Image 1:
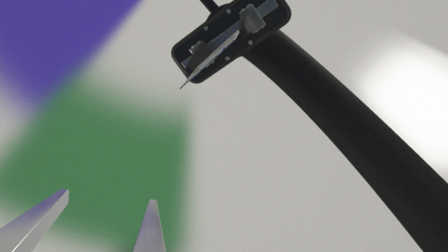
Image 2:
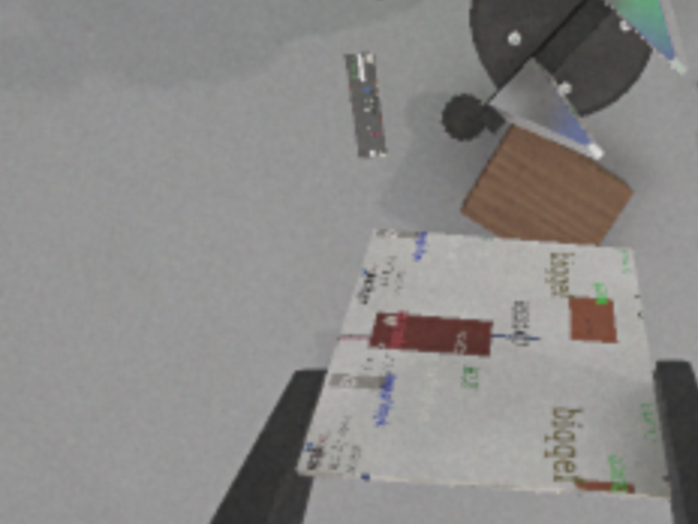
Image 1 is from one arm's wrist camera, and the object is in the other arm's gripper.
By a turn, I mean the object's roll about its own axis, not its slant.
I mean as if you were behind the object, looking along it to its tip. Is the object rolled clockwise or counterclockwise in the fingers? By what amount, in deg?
7 degrees clockwise

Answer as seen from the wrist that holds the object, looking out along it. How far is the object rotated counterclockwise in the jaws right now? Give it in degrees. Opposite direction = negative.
-7

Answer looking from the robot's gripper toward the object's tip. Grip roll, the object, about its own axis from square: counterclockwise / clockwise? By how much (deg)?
7 degrees clockwise

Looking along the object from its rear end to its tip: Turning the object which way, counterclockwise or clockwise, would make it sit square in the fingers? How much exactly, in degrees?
7 degrees counterclockwise
